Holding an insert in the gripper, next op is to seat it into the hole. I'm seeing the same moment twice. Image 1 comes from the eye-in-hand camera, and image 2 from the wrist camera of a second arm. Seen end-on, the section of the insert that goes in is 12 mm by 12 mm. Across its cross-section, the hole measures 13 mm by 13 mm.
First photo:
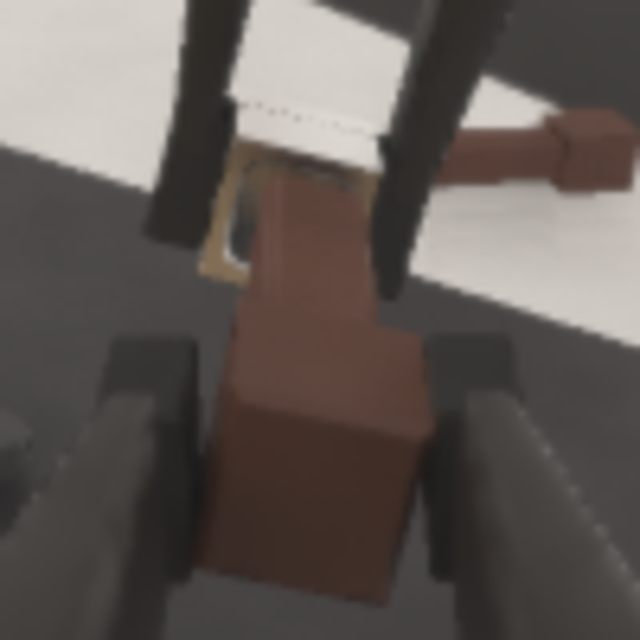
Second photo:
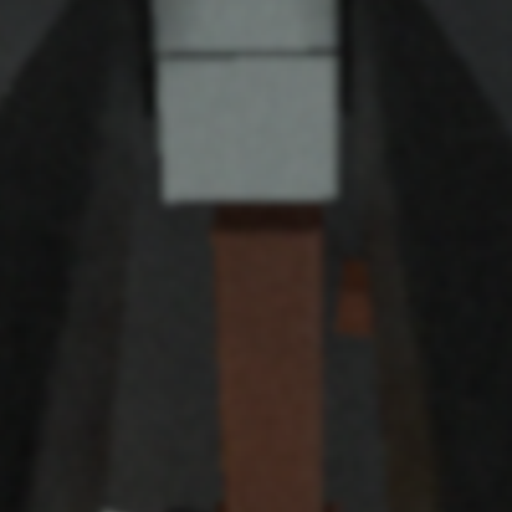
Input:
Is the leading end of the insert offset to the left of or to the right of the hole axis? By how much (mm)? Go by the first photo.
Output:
2 mm right
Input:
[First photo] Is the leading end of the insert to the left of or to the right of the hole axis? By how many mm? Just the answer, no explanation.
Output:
2 mm right
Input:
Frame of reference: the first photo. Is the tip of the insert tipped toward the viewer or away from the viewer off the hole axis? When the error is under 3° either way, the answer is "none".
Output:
none
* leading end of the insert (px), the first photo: (307, 231)
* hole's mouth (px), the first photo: (289, 223)
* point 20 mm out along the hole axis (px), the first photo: (288, 274)
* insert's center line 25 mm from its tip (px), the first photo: (308, 299)
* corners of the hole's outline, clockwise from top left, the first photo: (250, 159), (355, 186), (327, 285), (223, 259)
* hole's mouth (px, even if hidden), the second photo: (250, 157)
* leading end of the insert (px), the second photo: (268, 204)
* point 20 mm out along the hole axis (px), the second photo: (254, 302)
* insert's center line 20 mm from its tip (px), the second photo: (271, 345)
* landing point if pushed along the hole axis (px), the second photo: (267, 161)
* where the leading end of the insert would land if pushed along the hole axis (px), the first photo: (307, 218)
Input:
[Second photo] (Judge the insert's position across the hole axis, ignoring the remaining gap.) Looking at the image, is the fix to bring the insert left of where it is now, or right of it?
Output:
The fix is to bring it left.
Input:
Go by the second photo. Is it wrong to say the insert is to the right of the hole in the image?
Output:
No
